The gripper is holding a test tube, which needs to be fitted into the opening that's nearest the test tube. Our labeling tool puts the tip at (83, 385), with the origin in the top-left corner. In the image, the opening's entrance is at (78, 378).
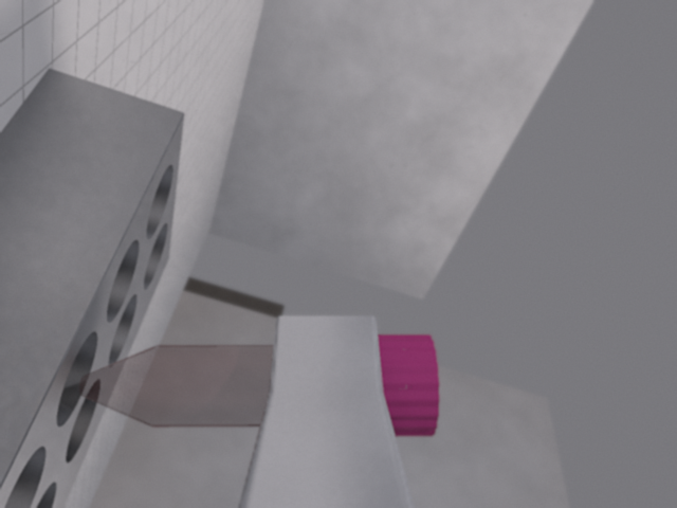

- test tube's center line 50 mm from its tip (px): (305, 385)
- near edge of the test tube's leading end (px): (79, 385)
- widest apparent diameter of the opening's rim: 102 px
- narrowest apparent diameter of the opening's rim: 20 px
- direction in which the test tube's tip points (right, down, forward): [-1.00, 0.00, -0.02]
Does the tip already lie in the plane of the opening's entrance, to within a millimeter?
yes
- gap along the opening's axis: 0.9 mm
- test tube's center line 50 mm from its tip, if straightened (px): (295, 443)
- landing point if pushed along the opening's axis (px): (79, 384)
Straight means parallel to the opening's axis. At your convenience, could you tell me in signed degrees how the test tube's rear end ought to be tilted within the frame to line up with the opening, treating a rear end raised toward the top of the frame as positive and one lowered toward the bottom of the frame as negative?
-15°
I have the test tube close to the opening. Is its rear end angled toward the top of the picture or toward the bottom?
Top
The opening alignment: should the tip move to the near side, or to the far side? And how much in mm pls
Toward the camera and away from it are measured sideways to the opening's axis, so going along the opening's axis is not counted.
near side, 3.8 mm
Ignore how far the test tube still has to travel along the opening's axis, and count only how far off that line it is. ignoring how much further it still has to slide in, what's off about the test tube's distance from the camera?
it's too far
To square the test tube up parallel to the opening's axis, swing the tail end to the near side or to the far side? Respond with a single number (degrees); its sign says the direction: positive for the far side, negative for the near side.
11
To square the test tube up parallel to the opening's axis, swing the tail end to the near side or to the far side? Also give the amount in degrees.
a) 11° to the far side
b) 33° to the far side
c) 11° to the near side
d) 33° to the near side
a
